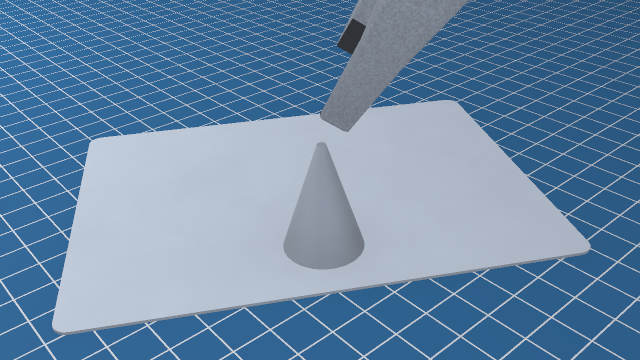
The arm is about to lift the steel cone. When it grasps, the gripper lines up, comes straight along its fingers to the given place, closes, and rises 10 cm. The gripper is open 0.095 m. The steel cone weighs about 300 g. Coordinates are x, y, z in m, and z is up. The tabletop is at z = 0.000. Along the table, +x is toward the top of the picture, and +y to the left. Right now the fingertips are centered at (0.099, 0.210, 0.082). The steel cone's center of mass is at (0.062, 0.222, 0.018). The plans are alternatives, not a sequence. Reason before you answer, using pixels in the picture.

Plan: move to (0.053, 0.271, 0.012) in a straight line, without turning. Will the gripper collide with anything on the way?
Path of the gripper's tip: (341, 82) to (232, 238)
Height above the table: 0.082 m to 0.012 m
Nothing is in the way.
Answer: No.

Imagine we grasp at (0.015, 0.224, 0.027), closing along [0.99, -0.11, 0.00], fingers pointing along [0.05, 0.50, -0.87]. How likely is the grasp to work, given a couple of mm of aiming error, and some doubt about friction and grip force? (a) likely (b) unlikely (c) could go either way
Open fingertips: (307, 327) and (328, 203)
Their height above the table: 0.027 m
Way in: a finger hits the steel cone at (335, 169).
Answer: b

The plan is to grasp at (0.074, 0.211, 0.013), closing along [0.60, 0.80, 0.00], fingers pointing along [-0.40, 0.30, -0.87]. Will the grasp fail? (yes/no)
Open fingertips: (278, 186) and (415, 240)
Their height above the table: 0.013 m
Way in: clear.
The fingers overlap it by 0.010 m from their tips.
They meet a corner or a slope.
That's too steep for friction to hold.
Answer: yes

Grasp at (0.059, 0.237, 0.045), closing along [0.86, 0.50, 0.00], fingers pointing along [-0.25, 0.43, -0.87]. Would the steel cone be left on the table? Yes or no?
Open fingertips: (255, 143) and (342, 223)
Their height above the table: 0.045 m
Way in: clear.
The fingers overlap it by 0.024 m from their tips.
They meet a corner or a slope.
That's too steep for friction to hold.
Answer: Yes

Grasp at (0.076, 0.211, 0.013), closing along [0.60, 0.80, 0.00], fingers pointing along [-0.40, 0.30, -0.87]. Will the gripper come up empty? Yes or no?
Open fingertips: (278, 185) and (415, 238)
Their height above the table: 0.013 m
Way in: clear.
The fingers overlap it by 0.008 m from their tips.
They only catch its edge, so the first finger pushes it aside.
Answer: Yes
